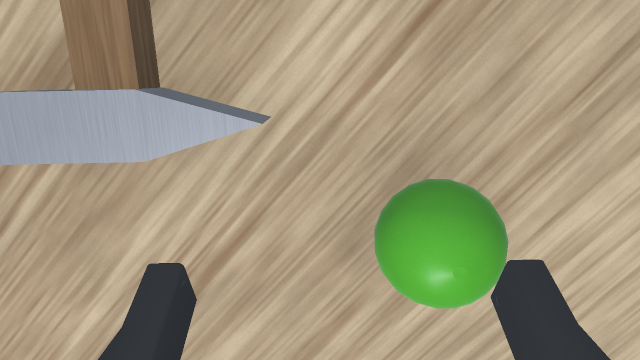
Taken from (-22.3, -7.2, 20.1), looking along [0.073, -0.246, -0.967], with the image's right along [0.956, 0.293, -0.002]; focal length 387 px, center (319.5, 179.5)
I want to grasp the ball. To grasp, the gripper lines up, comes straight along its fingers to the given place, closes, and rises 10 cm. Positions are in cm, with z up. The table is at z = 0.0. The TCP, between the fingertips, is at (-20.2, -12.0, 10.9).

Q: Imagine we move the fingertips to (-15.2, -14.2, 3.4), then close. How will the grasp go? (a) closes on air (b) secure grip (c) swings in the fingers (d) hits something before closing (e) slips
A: b
